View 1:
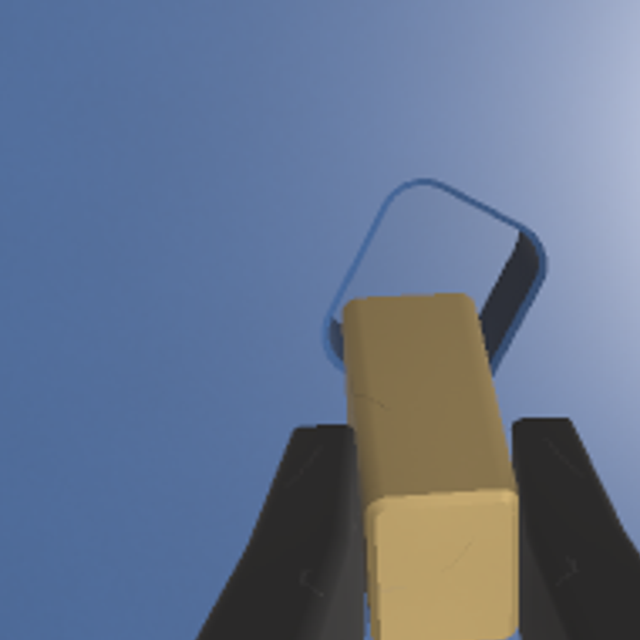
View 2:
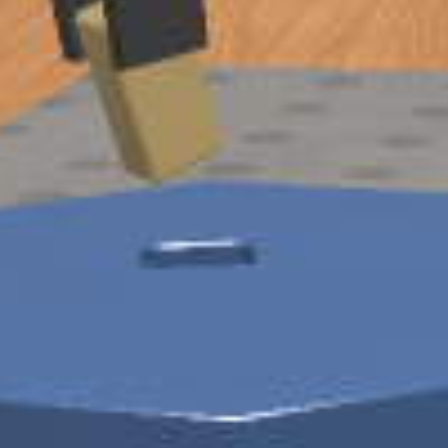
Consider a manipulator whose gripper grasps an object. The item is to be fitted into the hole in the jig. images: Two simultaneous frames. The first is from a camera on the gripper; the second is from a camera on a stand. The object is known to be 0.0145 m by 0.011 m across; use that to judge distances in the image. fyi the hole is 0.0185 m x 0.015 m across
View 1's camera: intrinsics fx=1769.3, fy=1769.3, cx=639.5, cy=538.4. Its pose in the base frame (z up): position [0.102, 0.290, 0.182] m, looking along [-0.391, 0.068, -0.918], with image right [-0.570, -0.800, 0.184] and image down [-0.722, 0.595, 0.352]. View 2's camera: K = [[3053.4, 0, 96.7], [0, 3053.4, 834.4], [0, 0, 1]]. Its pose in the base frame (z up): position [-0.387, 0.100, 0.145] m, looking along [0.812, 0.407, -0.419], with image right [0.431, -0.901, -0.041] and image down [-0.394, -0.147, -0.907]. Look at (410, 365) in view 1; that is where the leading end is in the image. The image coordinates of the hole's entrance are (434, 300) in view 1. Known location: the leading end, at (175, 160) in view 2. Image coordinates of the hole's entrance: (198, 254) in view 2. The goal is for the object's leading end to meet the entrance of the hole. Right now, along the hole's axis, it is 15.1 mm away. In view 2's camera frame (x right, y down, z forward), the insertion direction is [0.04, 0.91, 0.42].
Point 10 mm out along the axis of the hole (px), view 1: (443, 326)
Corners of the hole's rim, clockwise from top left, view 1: (407, 172), (553, 249), (460, 421), (315, 352)
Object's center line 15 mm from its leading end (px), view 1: (427, 471)
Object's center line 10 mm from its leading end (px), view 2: (157, 104)
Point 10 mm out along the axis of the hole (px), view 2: (196, 193)
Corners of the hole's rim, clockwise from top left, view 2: (141, 245), (252, 240), (256, 263), (141, 267)
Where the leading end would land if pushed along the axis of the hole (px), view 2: (177, 251)
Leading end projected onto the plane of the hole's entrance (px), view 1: (399, 322)
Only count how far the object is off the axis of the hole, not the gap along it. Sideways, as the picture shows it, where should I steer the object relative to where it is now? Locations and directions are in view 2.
Further right
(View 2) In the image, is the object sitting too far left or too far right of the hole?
Left
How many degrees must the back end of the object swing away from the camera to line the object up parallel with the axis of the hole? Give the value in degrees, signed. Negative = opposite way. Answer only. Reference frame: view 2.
10
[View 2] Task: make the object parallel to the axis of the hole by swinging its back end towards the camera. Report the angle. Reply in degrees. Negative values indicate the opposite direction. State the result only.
-10
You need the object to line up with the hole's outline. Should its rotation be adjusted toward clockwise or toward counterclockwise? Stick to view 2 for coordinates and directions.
It should be adjusted toward clockwise.
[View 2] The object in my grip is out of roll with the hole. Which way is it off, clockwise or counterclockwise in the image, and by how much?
Counterclockwise, by 30°.
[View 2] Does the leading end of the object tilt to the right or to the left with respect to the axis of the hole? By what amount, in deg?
15° right
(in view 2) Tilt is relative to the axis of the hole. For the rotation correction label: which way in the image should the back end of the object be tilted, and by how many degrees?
Right, 15°
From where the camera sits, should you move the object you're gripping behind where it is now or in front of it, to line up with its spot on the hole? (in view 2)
In front
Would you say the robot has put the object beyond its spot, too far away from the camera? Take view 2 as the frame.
Yes
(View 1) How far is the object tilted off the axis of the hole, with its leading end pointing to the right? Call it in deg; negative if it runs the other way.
-1
